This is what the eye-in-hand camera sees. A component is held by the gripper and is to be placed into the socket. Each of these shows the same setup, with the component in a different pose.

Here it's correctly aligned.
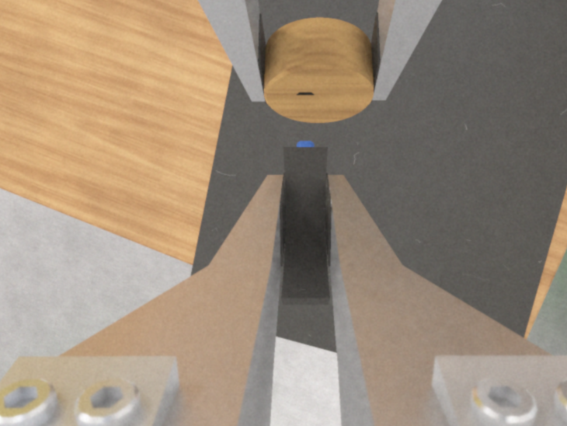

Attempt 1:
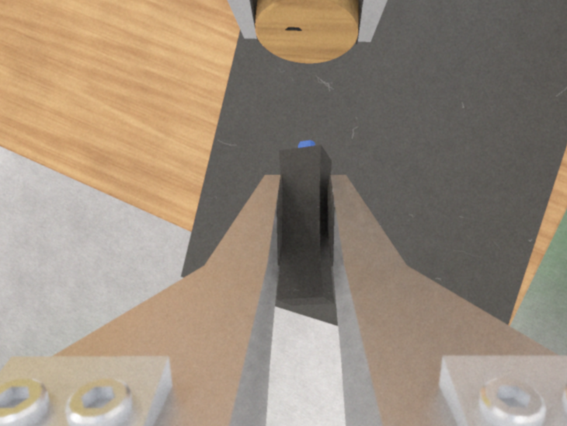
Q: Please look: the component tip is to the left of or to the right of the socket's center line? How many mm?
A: Right, 6.1 mm
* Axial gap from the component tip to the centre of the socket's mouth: 43.9 mm

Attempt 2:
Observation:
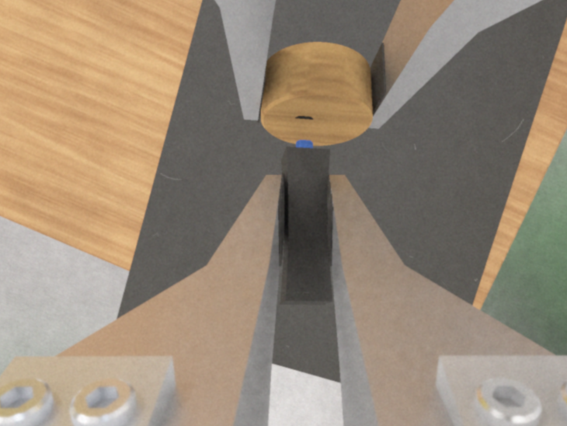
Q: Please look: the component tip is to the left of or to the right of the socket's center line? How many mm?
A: Right, 0.1 mm
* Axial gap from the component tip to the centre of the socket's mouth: 8.1 mm

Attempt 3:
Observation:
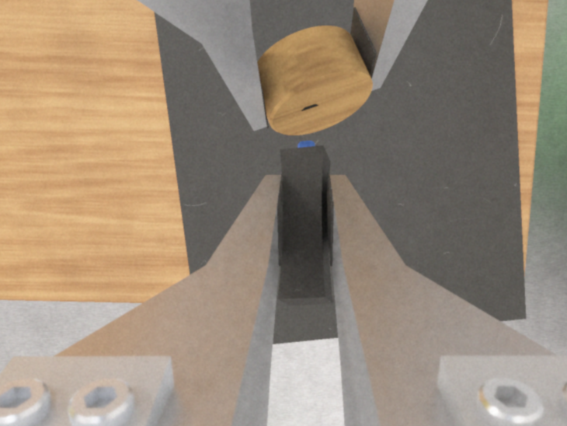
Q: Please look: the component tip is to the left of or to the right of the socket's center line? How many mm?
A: Left, 5.3 mm
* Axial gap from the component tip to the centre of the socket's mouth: 10.8 mm

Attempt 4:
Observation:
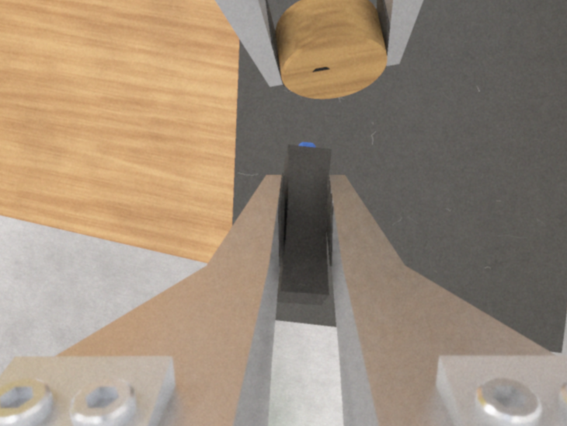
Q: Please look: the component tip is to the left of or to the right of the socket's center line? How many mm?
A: Left, 8.2 mm
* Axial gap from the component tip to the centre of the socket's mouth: 26.1 mm

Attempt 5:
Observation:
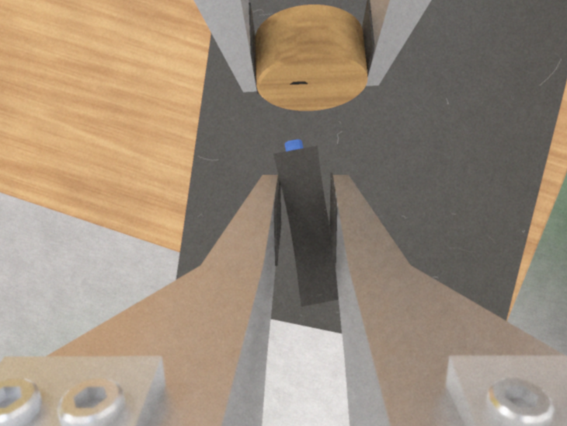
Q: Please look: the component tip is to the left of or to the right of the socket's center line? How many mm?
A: Left, 3.0 mm
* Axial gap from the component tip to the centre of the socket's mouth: 19.9 mm
